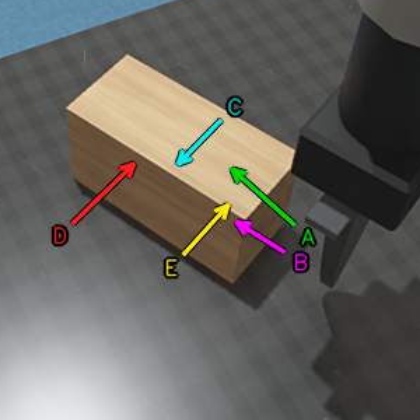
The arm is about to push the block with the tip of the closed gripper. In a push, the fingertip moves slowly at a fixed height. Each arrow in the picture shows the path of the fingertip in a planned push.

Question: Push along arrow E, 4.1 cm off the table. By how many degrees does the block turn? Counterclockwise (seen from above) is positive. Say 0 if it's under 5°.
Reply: 21
